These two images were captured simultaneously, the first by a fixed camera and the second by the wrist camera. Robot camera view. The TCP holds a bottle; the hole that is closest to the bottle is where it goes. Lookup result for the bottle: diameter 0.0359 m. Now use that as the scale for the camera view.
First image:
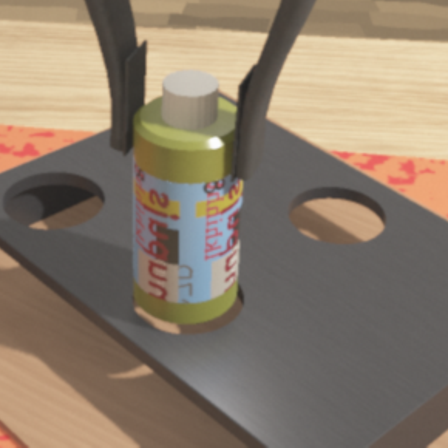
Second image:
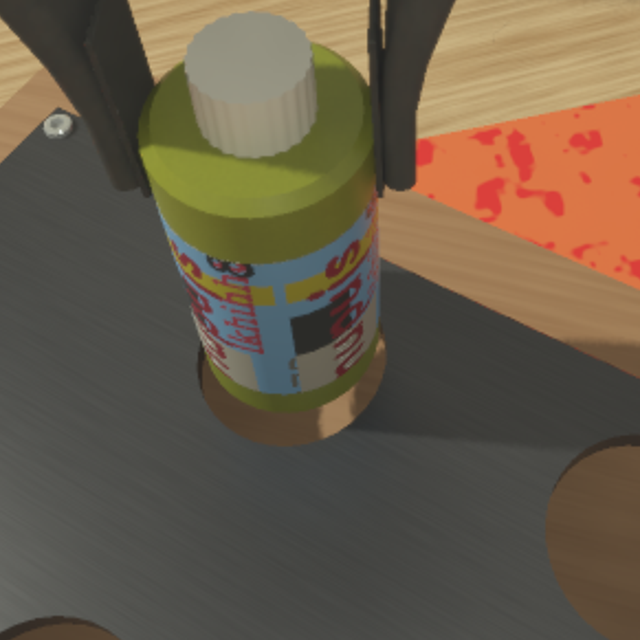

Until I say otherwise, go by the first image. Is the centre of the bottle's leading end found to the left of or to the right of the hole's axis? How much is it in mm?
left, 1 mm
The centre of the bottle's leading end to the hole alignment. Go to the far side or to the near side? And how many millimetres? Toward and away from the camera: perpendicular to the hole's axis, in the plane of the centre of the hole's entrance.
far side, 3 mm
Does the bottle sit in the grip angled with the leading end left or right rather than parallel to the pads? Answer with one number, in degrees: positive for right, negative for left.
2
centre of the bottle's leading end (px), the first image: (185, 294)
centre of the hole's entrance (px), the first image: (188, 297)
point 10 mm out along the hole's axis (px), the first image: (189, 274)
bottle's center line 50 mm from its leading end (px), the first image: (188, 174)
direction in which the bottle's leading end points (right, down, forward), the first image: [-0.07, 0.88, 0.47]
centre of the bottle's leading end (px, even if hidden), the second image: (293, 333)
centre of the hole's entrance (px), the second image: (292, 353)
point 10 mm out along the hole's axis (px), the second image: (287, 331)
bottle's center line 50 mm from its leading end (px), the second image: (271, 196)
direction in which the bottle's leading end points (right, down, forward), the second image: [-0.03, 0.63, 0.78]
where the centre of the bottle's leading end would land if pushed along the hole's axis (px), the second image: (294, 340)
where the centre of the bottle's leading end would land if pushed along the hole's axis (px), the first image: (184, 302)
